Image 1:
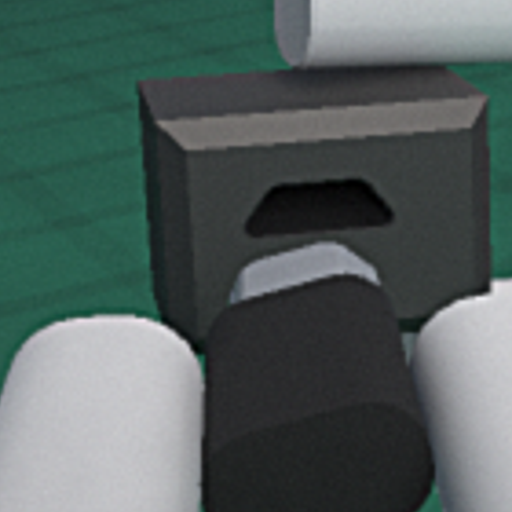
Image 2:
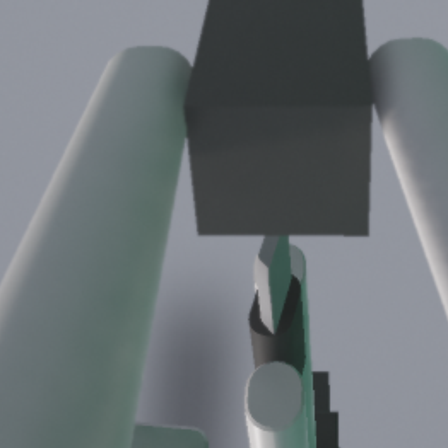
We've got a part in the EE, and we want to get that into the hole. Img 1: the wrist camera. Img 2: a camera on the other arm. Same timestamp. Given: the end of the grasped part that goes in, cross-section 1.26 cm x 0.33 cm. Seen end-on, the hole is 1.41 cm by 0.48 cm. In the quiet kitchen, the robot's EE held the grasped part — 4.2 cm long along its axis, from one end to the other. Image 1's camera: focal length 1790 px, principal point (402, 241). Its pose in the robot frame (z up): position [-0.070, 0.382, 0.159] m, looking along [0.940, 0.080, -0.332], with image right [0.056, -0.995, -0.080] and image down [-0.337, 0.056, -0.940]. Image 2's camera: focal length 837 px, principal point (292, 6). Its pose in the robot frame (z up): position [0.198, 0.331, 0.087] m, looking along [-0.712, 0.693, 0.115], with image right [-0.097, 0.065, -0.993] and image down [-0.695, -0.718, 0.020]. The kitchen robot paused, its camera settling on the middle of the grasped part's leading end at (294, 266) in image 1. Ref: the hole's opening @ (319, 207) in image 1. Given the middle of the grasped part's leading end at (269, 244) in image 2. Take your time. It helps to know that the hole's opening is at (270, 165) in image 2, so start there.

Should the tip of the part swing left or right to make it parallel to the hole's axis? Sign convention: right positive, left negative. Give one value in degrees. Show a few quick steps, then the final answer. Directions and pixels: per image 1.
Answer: Tip at (294, 266)
30 mm back along its center line: (309, 402)
If it were straight, that would be at (368, 391)
The difference has a component of 58.3 px left
At about 15.04 px/mm, that's 58.3 / 15.04 = 3.9 mm
Its rear end leans asin(3.9 / 30) = 7° that way, so its tip points right
Answer: -7

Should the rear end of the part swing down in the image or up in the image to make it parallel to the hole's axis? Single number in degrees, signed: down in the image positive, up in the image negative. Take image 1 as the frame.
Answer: -1

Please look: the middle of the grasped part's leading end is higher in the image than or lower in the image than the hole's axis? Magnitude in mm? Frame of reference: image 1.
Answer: 1.2 mm higher

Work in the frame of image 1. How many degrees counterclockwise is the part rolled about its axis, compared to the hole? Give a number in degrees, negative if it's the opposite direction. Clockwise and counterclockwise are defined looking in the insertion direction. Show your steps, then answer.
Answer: Across its tip, its midline runs from (238, 281) to (349, 250)
Matched to the hole, that would run from (236, 269) to (351, 263)
So it's rolled about 13° counterclockwise
Answer: +13

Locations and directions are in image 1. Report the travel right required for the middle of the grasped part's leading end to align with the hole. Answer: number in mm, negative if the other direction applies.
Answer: +6.2

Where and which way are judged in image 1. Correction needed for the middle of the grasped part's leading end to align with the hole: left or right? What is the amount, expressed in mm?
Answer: 6.2 mm right
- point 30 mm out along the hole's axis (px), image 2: (277, 299)
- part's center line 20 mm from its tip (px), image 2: (275, 309)
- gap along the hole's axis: 23.1 mm
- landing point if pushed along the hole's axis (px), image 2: (263, 140)
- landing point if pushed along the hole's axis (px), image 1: (254, 198)

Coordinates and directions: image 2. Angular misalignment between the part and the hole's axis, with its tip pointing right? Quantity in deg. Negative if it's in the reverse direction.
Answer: -2
